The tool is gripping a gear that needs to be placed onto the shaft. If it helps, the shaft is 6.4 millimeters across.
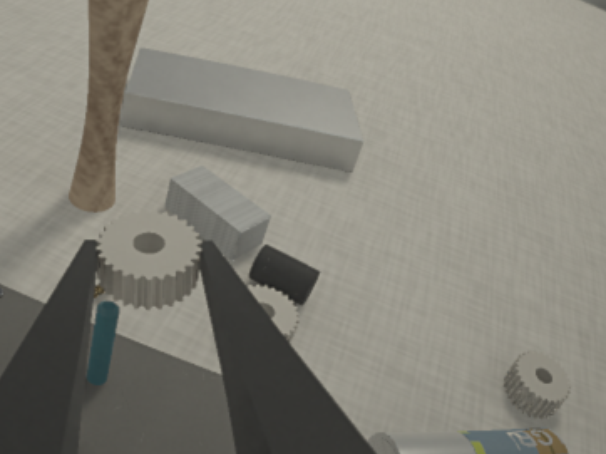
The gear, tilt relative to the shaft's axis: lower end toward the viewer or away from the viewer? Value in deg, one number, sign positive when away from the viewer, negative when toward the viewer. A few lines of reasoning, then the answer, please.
If it were straight, the gear would be seen about 47° from end-on
It's seen about 46° from end-on
Its upper end leans 47 - 46 = 1° toward the viewer, so its lower end points away from the viewer
=> 1
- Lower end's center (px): (148, 273)
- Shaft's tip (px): (108, 305)
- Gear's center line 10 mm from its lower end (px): (149, 244)
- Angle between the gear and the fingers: 69 degrees
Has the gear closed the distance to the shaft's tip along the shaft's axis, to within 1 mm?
No
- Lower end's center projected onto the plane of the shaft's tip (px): (140, 308)
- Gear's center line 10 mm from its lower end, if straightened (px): (154, 244)
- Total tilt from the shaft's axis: 7 degrees
